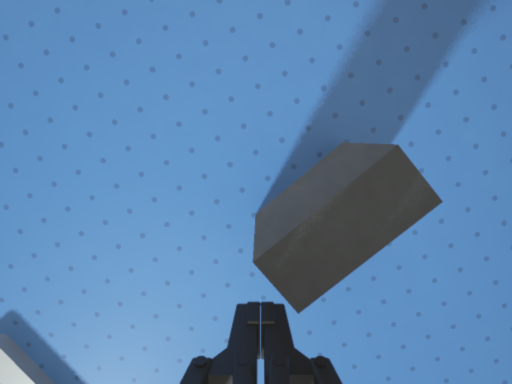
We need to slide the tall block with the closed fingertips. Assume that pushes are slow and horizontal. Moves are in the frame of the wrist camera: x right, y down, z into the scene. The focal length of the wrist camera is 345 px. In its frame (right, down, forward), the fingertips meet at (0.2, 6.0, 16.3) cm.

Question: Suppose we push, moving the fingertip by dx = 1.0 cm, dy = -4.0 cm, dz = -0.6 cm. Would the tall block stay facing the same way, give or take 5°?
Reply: No

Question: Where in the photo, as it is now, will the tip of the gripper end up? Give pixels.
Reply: (283, 235)

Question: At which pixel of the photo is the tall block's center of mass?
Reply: (324, 209)

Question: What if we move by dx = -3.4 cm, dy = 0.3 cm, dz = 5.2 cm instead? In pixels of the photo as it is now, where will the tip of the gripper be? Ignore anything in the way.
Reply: (204, 292)
